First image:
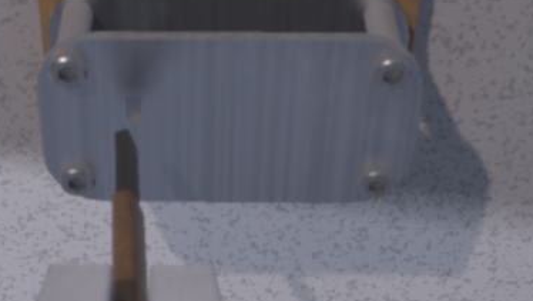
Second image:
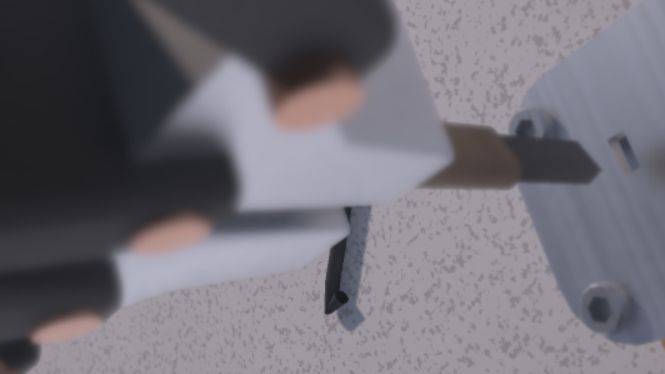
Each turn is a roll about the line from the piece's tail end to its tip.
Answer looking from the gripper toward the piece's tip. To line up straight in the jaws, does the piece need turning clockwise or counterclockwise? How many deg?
18° clockwise
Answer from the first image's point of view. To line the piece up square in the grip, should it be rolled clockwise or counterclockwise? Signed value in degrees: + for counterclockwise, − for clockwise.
-18
